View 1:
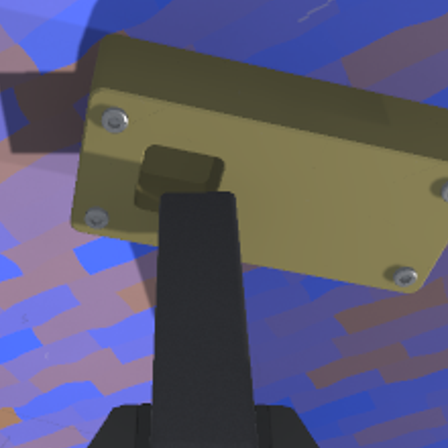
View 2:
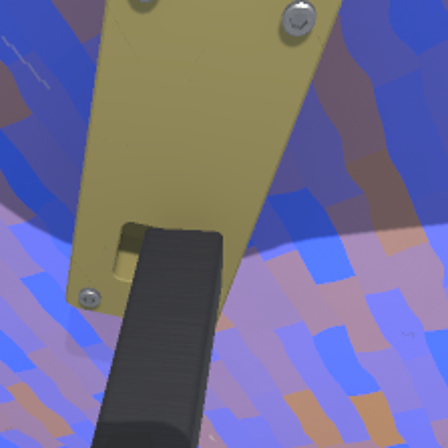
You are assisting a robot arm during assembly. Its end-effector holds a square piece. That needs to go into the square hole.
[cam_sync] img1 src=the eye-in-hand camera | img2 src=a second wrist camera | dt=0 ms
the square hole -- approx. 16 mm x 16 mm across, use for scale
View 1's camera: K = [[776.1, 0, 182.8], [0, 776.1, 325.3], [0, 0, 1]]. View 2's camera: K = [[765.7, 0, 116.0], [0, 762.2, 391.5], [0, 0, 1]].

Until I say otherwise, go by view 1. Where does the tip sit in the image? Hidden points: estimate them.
[197, 221]

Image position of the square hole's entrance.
[177, 185]

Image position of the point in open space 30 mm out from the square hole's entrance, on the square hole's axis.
[173, 283]

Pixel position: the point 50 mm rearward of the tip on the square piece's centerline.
[202, 404]

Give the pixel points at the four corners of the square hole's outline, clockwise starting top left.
[146, 143], [226, 160], [206, 223], [132, 208]

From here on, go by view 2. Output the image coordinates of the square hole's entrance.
[155, 258]

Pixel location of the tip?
[184, 256]

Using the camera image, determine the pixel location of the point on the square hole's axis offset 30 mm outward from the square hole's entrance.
[136, 370]

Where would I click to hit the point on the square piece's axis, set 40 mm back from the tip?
[153, 416]

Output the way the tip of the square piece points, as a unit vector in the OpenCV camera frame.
[0.18, -0.78, 0.60]

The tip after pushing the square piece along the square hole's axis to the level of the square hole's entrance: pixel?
[186, 244]

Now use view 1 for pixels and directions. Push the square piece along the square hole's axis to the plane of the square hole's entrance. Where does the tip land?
[197, 210]

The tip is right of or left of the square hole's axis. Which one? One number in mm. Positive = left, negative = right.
-4.2

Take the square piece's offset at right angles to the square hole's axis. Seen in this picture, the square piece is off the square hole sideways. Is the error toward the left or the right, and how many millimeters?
Toward the right, 4.2 mm

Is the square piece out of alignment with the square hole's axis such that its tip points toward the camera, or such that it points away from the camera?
away

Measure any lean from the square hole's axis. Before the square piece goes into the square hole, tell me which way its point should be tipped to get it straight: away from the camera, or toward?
Toward

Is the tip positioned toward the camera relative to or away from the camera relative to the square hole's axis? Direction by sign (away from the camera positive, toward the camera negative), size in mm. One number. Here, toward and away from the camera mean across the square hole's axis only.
6.3

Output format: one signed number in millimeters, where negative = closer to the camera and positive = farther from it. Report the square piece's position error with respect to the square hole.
6.3

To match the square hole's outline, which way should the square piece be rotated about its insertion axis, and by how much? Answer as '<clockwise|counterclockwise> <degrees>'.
clockwise 14

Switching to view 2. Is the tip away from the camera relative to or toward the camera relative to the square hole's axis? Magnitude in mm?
toward, 4.9 mm
